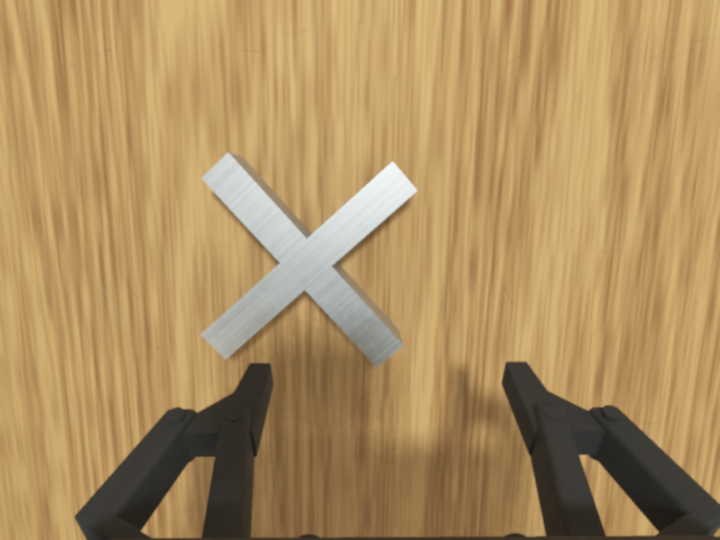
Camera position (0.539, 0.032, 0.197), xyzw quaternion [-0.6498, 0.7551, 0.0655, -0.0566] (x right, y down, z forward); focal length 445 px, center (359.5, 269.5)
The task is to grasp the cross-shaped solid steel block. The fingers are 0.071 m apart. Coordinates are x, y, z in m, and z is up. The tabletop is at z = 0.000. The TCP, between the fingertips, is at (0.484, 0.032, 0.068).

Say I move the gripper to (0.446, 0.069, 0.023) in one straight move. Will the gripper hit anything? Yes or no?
No

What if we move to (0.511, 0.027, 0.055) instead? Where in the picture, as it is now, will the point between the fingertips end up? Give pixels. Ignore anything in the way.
(388, 276)
